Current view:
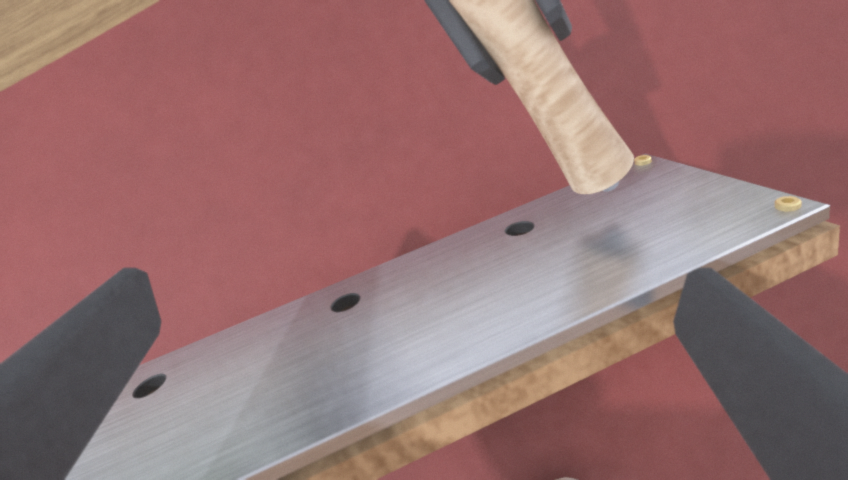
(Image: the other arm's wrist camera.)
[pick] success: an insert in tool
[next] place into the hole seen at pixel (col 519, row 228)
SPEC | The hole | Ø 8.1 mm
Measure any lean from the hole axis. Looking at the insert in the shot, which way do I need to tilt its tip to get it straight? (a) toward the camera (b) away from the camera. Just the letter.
a

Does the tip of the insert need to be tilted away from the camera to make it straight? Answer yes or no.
no

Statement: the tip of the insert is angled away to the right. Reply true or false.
true

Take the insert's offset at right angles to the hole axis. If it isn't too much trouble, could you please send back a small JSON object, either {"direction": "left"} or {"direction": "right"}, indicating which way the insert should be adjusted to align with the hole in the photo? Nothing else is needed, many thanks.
{"direction": "left"}

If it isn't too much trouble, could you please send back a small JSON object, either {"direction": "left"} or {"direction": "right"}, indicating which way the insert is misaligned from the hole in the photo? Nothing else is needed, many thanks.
{"direction": "right"}
